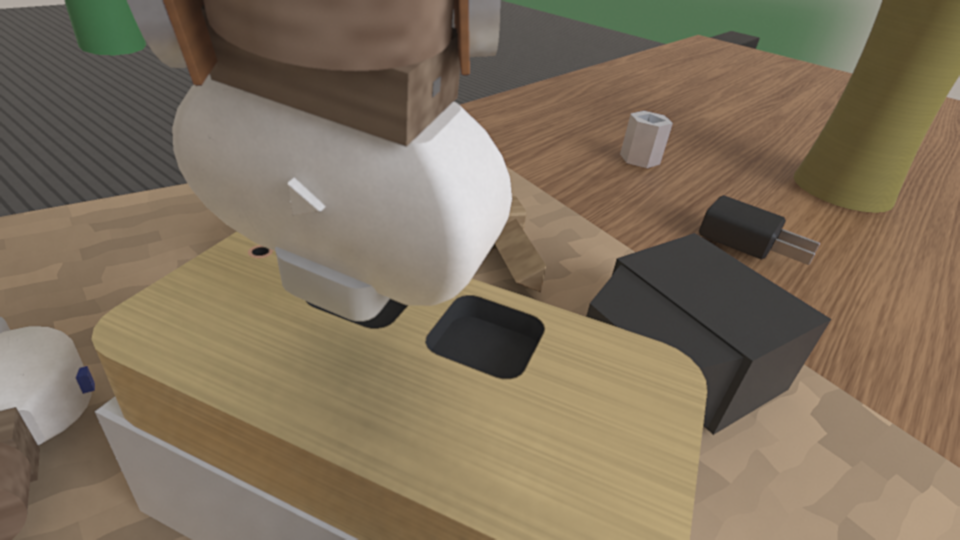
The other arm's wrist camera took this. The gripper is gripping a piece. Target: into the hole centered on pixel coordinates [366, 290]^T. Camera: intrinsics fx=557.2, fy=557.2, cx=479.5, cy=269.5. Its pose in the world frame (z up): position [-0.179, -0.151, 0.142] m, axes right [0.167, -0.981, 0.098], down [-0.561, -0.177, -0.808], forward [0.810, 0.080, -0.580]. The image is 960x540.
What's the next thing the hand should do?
Tilt the piece's tail end 9 deg away from the viewer, pivoting on its tip. Shift the piece 3.3 mm to the right and 10.5 mm away from the viewer. Then push it straight in.
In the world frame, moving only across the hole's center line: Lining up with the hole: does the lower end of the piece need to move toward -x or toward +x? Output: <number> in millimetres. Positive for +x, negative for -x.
+11.0
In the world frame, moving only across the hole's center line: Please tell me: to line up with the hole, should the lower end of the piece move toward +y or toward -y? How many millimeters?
+y, 0.6 mm
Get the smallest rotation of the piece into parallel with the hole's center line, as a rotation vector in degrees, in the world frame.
[-2, 9, 0]
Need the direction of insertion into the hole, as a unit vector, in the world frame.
[0.00, 0.00, -1.00]
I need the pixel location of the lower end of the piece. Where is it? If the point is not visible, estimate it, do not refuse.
(350, 274)
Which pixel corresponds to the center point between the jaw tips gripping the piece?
(340, 54)
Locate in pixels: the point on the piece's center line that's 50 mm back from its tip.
(333, 24)
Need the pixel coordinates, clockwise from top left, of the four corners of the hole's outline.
(296, 301), (352, 252), (431, 279), (383, 334)
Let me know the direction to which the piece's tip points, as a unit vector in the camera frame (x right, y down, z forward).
[-0.11, 0.71, 0.70]
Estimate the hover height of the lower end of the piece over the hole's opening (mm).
12.3 mm
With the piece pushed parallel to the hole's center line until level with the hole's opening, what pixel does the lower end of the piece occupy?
(352, 320)
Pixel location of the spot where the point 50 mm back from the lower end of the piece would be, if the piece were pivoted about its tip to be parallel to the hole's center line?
(338, 8)
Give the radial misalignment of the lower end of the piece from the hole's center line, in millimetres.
11.0 mm
